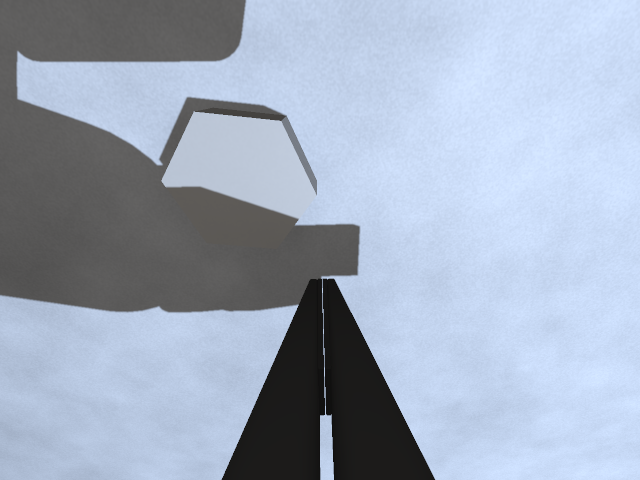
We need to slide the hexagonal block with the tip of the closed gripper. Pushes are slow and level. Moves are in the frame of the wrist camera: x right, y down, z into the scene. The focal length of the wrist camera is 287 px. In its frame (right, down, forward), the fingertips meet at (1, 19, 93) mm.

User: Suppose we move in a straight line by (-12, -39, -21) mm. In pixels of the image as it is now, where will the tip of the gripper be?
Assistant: (275, 163)

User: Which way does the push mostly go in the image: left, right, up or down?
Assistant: up

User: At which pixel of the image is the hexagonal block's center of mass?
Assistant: (245, 180)

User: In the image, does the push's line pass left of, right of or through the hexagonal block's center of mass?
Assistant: Right of it

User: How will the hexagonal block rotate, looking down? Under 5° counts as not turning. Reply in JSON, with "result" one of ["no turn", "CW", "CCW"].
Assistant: {"result": "CCW"}

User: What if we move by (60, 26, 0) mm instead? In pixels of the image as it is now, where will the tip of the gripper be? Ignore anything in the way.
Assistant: (508, 380)

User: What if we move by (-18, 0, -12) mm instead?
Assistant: (258, 308)

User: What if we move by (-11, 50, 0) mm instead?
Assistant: (289, 454)
